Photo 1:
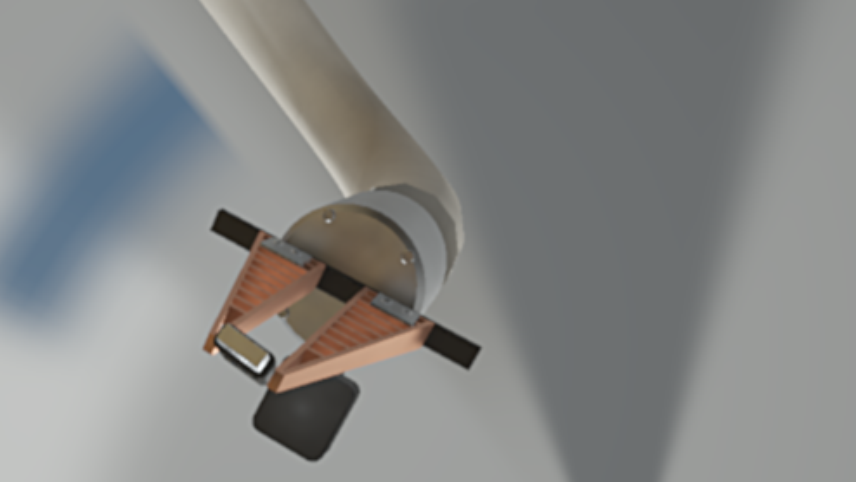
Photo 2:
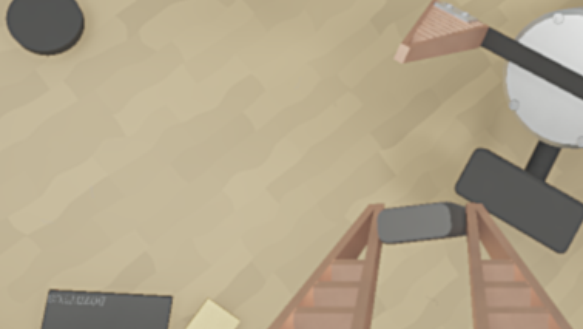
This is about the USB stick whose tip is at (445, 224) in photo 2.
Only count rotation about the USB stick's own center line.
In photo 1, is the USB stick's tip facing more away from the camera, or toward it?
Toward
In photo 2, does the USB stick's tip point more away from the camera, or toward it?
Away
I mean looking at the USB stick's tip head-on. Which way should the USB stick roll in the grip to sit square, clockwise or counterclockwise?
Counterclockwise
